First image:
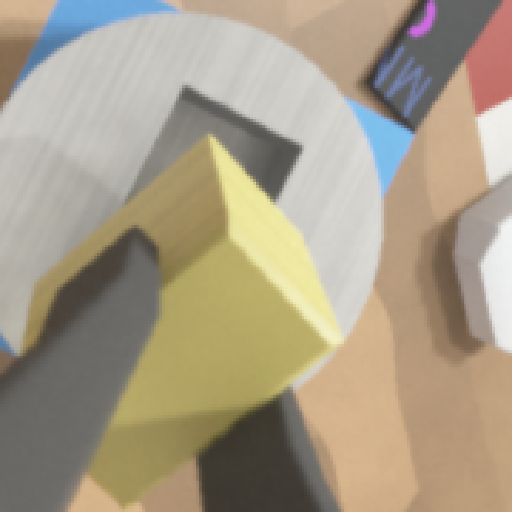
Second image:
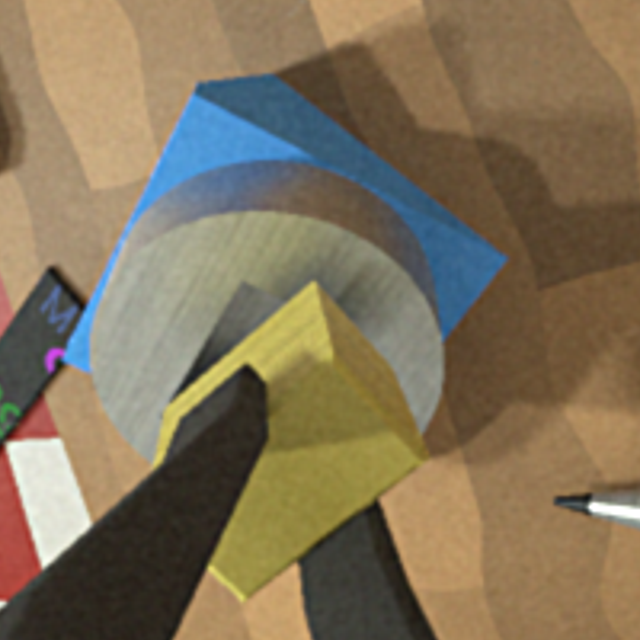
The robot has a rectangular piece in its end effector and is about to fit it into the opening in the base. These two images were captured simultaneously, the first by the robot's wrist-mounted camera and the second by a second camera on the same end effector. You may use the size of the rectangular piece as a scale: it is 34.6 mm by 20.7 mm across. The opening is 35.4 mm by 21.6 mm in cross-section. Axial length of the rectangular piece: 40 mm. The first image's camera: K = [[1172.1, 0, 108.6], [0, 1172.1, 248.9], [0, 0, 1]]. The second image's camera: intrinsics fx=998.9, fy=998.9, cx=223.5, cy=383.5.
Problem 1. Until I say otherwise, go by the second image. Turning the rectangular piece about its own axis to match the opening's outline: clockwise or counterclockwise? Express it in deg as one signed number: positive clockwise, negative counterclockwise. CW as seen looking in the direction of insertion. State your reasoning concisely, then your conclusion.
Across its leading end, its midline runs from (210, 442) to (347, 326)
Matched to the opening, that would run from (235, 459) to (322, 307)
So it's rolled about 20° clockwise
So: -20

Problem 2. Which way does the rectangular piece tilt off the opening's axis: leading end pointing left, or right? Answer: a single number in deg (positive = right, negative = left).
-3

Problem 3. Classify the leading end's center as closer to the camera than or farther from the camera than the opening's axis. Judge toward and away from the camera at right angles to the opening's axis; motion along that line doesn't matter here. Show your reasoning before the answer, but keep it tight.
Leading end at (277, 385), opening at (250, 376)
Gap along the axis ≈ 10.0 mm
Pushed straight in, it lands at (280, 353)
Its miss has a component of 26.7 px closer to the camera
Scale that way ≈ 4.41 px/mm
Offset = 26.7 / 4.41 = 6.1 mm
So: closer

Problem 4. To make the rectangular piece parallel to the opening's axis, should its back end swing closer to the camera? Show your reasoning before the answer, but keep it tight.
If it were straight, the rectangular piece would be seen about 36° from end-on
It's seen about 20° from end-on
Its back end leans 36 - 20 = 16° closer to the camera, so its leading end points farther from the camera
So: no

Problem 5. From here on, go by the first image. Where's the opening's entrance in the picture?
(193, 215)

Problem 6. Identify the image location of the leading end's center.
(166, 256)

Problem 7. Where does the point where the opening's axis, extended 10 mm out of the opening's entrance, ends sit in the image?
(202, 218)

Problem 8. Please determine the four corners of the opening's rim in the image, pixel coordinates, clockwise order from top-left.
(184, 84), (304, 146), (202, 345), (82, 285)

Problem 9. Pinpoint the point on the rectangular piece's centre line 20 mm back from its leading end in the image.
(170, 308)

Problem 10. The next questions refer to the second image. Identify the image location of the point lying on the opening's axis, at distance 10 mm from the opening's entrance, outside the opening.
(245, 409)

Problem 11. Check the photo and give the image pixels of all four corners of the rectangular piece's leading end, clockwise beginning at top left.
(175, 406), (312, 288), (381, 364), (244, 476)

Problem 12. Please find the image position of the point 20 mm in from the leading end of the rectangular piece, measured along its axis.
(281, 429)

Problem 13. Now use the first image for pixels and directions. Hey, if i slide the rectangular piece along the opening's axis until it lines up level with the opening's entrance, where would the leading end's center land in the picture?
(158, 251)

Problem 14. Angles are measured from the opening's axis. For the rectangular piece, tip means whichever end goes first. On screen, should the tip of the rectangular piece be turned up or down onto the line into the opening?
down

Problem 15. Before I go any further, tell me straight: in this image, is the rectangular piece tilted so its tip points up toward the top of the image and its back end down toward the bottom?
Yes

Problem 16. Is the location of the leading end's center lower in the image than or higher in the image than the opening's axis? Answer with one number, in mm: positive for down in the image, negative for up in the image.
5.6

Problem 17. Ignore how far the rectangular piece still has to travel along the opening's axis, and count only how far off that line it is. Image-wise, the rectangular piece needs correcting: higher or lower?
Higher
